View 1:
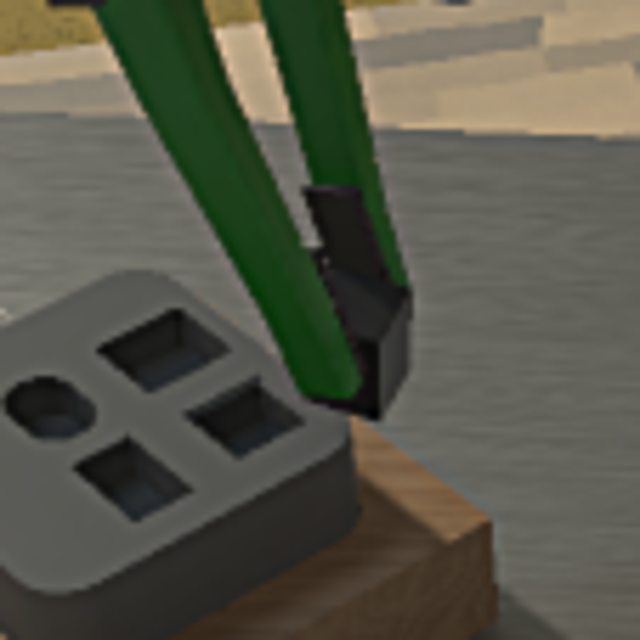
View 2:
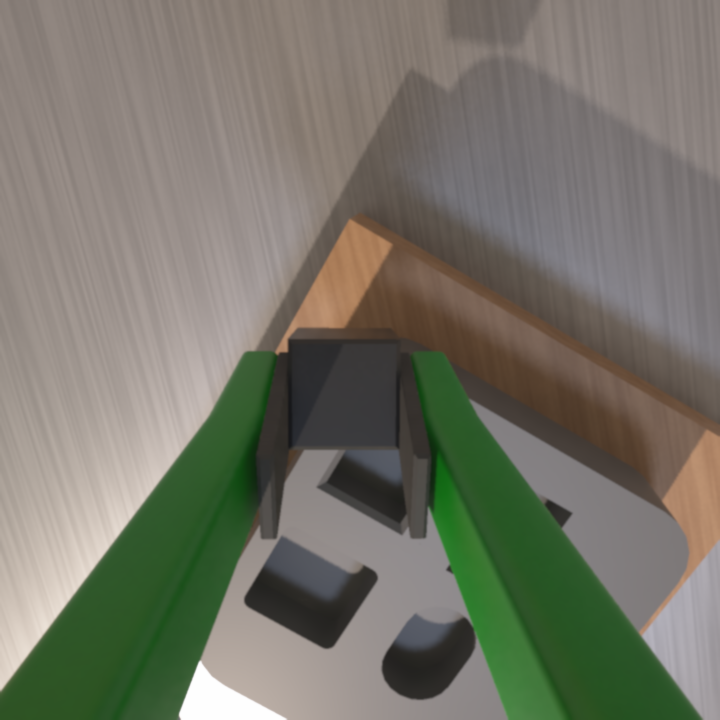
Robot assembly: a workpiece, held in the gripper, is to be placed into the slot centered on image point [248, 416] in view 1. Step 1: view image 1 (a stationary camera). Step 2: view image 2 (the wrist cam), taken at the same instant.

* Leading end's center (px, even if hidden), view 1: (357, 386)
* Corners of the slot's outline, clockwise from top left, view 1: (189, 415), (258, 378), (307, 416), (238, 454)
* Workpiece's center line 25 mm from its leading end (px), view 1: (356, 303)
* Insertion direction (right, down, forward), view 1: [0.10, 0.85, 0.52]
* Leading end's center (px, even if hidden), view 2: (344, 373)
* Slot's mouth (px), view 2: (384, 472)
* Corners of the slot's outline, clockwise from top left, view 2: (368, 414), (445, 458), (399, 527), (325, 485)
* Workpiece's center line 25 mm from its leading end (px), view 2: (344, 395)
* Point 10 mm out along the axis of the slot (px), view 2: (381, 492)
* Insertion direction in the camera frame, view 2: [0.07, -0.25, 0.97]
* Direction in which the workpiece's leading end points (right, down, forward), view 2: [-0.03, -0.12, 0.99]
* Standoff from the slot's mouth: 7.6 mm
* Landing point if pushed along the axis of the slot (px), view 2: (348, 363)
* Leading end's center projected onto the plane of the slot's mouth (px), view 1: (361, 414)
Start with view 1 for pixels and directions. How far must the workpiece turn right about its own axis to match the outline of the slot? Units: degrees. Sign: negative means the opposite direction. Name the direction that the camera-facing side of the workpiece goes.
-30
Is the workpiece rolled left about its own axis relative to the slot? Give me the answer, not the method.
No
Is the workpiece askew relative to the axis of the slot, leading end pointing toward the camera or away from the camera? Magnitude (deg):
Away, 9°
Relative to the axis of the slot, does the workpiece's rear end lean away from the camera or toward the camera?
Toward
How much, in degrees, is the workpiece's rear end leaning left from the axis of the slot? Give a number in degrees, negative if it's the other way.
-4
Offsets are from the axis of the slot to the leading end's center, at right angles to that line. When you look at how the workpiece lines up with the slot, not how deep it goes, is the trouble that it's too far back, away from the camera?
No
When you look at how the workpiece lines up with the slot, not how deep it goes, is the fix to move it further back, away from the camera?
Yes
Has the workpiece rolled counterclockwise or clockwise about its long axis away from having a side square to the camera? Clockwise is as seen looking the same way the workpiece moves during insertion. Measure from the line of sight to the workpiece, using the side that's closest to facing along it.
Clockwise
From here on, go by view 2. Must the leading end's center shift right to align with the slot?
Yes
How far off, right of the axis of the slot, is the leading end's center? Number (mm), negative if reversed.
-12.0
